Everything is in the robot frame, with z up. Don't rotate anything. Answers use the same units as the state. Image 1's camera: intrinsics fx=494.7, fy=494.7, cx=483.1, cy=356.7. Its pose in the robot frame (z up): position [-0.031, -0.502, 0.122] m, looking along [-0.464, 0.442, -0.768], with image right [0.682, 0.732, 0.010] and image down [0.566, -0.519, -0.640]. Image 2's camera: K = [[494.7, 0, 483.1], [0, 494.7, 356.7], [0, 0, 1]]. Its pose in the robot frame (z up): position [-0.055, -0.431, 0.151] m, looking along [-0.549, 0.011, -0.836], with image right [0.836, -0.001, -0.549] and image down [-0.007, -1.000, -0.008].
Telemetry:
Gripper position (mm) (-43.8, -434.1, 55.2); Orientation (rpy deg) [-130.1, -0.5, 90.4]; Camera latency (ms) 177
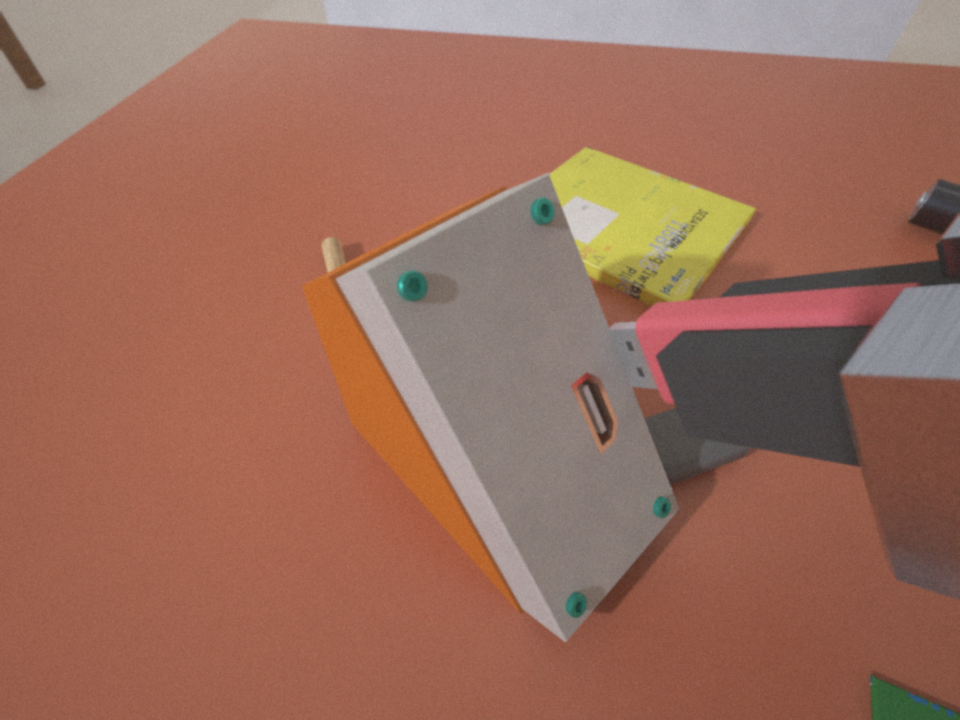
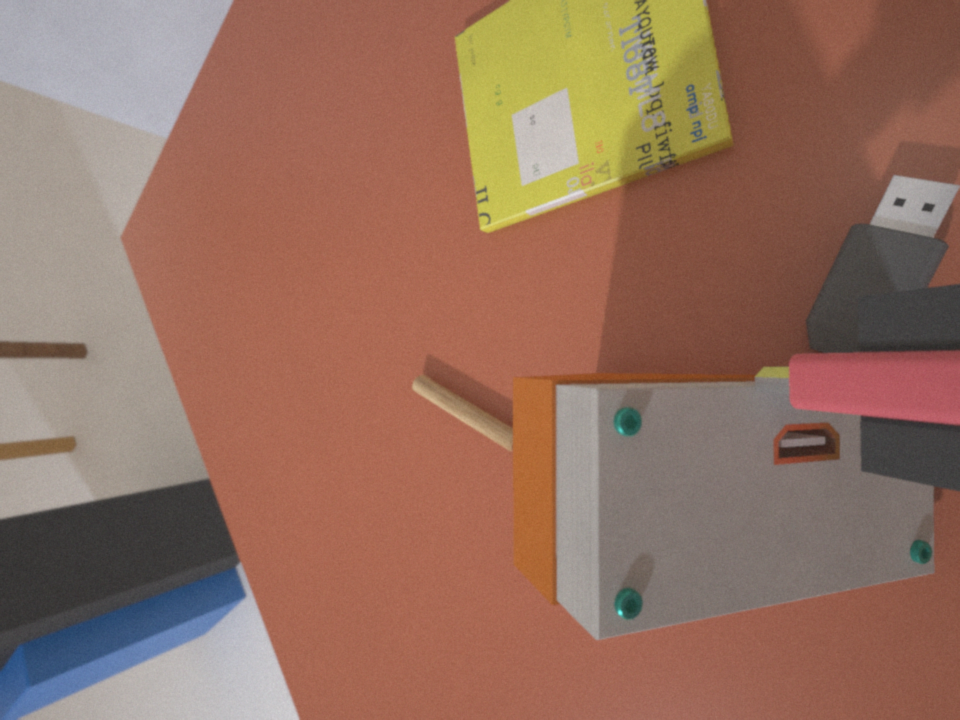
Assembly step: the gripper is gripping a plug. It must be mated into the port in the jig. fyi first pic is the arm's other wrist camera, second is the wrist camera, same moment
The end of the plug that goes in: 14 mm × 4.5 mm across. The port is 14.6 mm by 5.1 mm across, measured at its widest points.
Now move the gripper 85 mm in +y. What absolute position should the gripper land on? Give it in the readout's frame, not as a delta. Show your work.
Now at (-43.8, -434.1, 55.2)
Move by (0.0, 85.0, 0.0)
x: -43.8 + 0.0 = -43.8
y: -434.1 + 85.0 = -349.1
z: 55.2 + 0.0 = 55.2
Answer: (-43.8, -349.1, 55.2)
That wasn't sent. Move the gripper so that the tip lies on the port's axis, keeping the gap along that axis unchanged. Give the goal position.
(-39.9, -446.5, 50.4)
